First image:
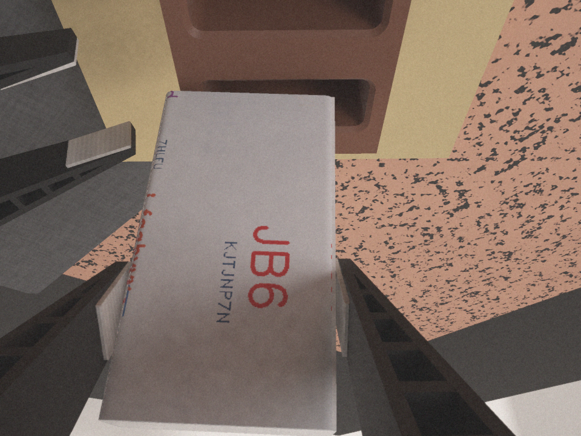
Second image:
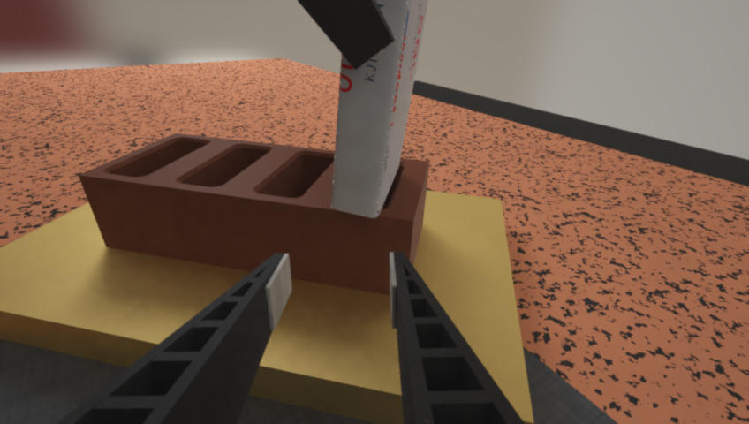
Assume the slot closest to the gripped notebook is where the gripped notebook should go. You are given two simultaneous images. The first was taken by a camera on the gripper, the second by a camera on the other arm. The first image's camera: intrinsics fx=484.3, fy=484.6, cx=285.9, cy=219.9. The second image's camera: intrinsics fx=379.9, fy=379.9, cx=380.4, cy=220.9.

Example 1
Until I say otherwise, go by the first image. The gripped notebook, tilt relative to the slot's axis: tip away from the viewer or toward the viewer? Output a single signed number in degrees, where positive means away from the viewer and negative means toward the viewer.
-6
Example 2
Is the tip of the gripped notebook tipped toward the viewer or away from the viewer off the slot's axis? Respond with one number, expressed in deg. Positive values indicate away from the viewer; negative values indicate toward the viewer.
-6
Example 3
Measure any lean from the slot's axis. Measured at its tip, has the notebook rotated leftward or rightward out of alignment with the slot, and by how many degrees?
Rightward, 3°
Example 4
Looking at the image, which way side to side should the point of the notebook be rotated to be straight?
Left
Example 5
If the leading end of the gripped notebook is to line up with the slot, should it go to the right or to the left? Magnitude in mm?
Right, 13.8 mm
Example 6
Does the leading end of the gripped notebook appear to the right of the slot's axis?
No
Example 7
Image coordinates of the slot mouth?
(286,108)
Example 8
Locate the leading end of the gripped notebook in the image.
(251,113)
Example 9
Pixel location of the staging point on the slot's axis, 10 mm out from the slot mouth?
(286,126)
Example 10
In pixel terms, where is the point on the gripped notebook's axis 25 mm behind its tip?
(246,167)
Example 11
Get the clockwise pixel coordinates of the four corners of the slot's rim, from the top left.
(200,84), (371,82), (363,129), (209,131)
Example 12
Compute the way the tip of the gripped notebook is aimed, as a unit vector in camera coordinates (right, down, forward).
[0.04, -0.88, 0.47]
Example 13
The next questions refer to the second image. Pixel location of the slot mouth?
(375,180)
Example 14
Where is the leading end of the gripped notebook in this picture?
(368,183)
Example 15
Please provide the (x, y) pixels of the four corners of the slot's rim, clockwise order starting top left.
(367,158), (405,162), (385,208), (337,202)
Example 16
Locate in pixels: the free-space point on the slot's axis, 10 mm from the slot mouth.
(376,163)
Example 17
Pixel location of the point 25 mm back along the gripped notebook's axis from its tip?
(374,139)
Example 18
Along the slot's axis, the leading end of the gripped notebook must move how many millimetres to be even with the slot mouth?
3.8 mm
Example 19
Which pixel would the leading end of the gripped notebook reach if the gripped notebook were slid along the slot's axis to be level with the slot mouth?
(368,190)
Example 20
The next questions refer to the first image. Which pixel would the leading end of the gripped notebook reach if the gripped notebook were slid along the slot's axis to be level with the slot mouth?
(251,107)
